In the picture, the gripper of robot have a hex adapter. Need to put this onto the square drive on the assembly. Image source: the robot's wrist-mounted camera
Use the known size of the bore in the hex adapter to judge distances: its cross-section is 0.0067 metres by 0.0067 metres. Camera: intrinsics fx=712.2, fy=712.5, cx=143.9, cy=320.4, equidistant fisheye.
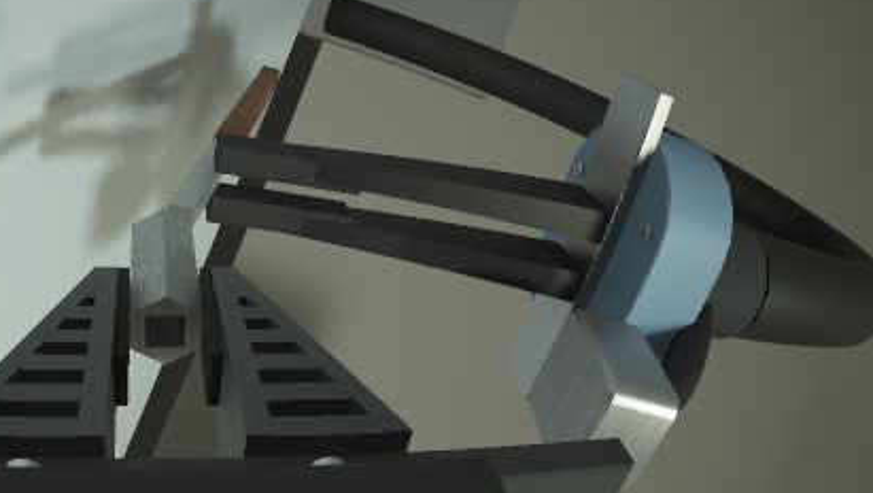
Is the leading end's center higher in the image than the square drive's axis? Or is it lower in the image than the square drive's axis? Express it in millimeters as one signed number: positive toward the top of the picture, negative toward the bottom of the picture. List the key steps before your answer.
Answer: Leading end at x=161, y=239, square drive at x=179, y=218
Gap along the axis ≈ 18.8 mm
Pushed straight on, it lands at x=183, y=205
Its miss has a component of 13.6 px toward the top of the picture
Scale that way ≈ 3.91 px/mm
Offset = 13.6 / 3.91 = 3.5 mm
Answer: 3.5
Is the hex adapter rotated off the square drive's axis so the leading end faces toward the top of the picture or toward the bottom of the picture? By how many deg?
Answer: Up, 2°
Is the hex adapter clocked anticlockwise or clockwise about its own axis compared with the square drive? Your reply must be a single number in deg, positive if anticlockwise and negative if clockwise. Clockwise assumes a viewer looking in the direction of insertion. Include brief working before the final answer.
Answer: Across its leading end, its midline runs from x=132, y=239 to x=190, y=239
Matched to the square drive, that would run from x=132, y=236 to x=190, y=242
So it's rolled about 7° anticlockwise
Answer: 7
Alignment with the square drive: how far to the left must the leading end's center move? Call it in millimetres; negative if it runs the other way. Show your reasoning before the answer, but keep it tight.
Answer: Leading end at x=161, y=239, square drive at x=179, y=218
Gap along the axis ≈ 18.8 mm
Pushed straight on, it lands at x=183, y=205
Its miss has a component of 3.8 px to the right
Scale that way ≈ 4.19 px/mm
Offset = 3.8 / 4.19 = 0.9 mm
Answer: 0.9
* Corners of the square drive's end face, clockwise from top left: x=168, y=203, x=194, y=209, x=190, y=233, x=164, y=227
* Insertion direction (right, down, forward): [0.29, -0.52, 0.81]
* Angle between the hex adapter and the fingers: 0°
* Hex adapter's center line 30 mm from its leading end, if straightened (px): x=115, y=311
